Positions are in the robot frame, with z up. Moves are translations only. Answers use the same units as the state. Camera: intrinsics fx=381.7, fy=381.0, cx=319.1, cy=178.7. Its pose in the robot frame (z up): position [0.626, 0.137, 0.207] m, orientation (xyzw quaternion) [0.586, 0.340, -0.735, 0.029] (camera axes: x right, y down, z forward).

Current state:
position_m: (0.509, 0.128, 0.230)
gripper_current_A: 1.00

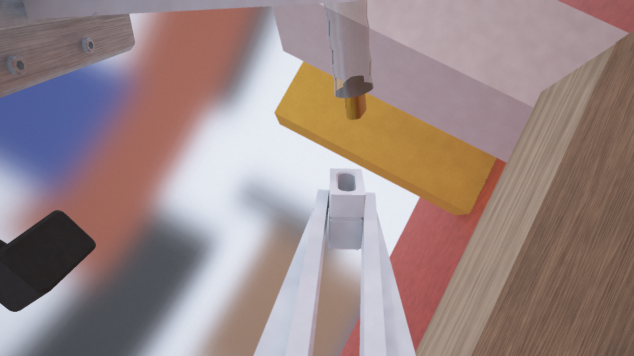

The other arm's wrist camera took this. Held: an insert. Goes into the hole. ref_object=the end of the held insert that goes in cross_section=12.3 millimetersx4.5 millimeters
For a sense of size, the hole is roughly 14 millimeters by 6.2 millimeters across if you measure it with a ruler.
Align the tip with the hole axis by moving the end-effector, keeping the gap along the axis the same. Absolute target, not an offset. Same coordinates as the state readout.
(0.508, 0.127, 0.232)
